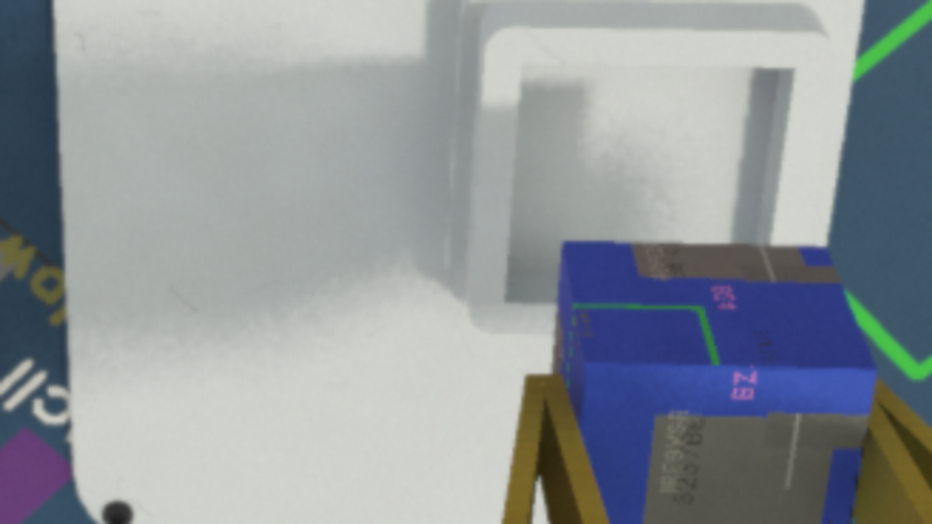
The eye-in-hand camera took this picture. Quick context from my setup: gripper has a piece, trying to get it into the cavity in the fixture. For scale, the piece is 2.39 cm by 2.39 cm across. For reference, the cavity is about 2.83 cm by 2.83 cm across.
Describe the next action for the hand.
It's lined up and straight, so guide it straight in.
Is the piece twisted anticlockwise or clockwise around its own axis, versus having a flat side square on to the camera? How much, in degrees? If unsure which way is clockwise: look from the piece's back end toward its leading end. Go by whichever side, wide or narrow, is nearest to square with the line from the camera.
Clockwise, 19°
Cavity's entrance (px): x=645, y=189
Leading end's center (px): x=679, y=356
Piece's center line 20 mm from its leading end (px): x=709, y=468
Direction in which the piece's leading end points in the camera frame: [0.05, -0.51, 0.86]
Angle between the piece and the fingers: 3°
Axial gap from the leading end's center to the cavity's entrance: 35.0 mm
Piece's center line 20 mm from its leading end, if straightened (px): x=709, y=469
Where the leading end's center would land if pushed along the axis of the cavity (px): x=638, y=198
